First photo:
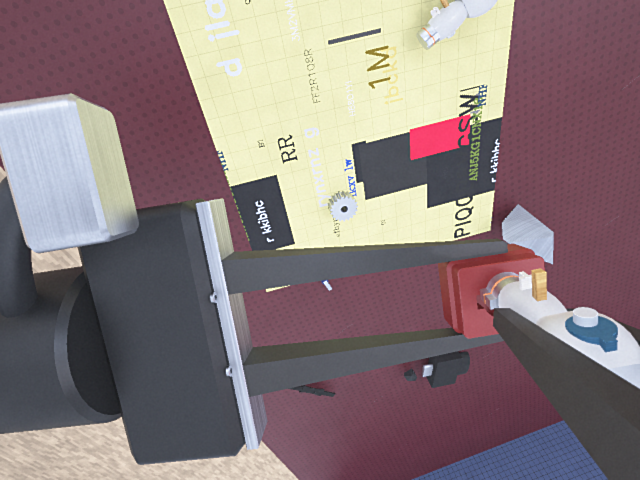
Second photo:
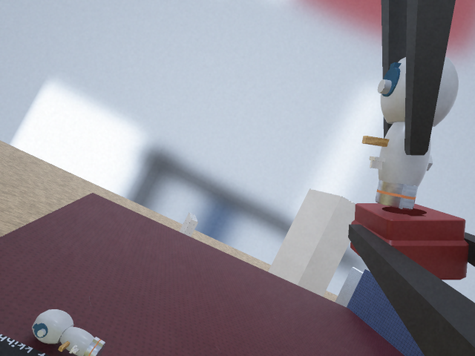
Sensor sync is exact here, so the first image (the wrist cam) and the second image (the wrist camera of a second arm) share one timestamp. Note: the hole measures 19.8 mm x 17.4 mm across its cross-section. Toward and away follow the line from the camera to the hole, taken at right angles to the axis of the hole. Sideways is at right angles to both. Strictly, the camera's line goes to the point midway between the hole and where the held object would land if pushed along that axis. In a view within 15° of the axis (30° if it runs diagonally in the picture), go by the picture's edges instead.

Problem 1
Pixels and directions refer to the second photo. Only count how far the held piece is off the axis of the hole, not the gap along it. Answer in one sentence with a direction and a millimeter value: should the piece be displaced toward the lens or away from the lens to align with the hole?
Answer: It should be displaced 3 mm away from the lens.

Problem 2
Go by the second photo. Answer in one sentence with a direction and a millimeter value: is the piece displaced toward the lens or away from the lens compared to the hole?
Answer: It is displaced 3 mm toward the lens.

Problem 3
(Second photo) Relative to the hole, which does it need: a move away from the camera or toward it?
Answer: away

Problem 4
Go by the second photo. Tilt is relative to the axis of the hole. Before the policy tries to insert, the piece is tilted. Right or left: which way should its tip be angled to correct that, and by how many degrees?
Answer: Right, 8 degrees

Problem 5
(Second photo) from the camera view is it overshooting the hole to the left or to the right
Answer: to the left
